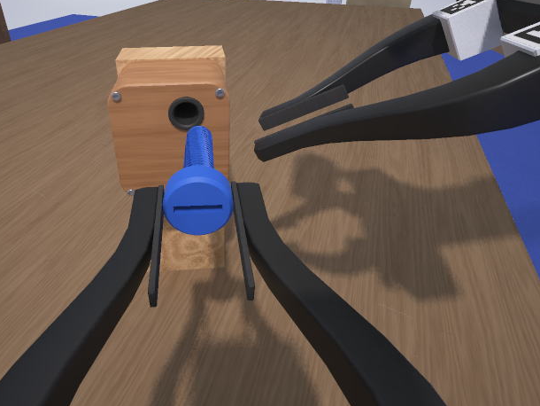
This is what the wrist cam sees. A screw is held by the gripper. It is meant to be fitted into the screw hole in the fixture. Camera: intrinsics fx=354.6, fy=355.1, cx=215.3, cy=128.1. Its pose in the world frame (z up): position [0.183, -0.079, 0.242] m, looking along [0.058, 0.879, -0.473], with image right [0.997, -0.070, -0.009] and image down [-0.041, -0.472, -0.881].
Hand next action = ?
Swing the screw's rear end 4° away from the camera, pivoting on its tip. Shift the screw 6.0 mm left. Then slide it straight in.
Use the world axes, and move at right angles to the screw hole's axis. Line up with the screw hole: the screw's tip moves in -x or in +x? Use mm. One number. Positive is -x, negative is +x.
+6.0
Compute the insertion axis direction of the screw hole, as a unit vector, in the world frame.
[0.00, 1.00, 0.00]
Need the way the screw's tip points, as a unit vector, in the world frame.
[0.03, 1.00, -0.07]
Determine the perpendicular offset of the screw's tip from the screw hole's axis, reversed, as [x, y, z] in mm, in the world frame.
[-6.0, 0.0, -0.1]
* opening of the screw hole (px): (186, 114)
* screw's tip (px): (199, 137)
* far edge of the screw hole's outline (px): (186, 125)
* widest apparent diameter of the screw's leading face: 25 px
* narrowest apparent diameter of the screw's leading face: 23 px
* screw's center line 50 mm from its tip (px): (198, 202)
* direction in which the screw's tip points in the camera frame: [-0.04, -0.41, 0.91]
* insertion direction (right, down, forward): [-0.07, -0.47, 0.88]
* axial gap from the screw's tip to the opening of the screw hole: 24.1 mm
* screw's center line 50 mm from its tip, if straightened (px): (203, 211)
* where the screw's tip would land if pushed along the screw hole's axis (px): (197, 113)
